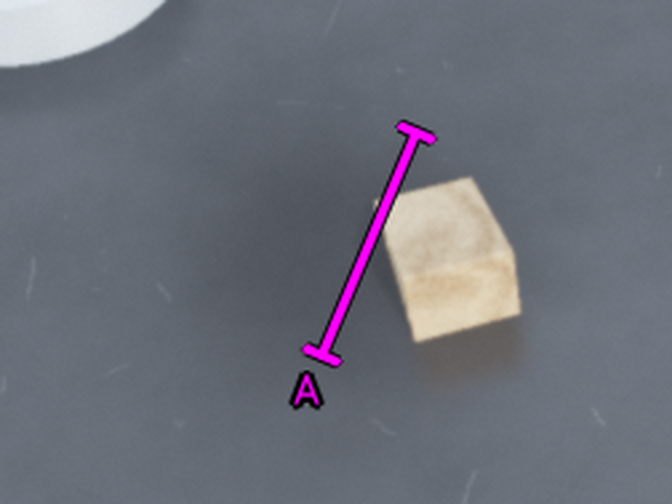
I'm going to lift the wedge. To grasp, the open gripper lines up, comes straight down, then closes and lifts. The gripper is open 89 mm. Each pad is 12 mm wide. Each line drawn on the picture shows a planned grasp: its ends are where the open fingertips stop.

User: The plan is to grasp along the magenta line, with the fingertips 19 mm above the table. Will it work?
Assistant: No.
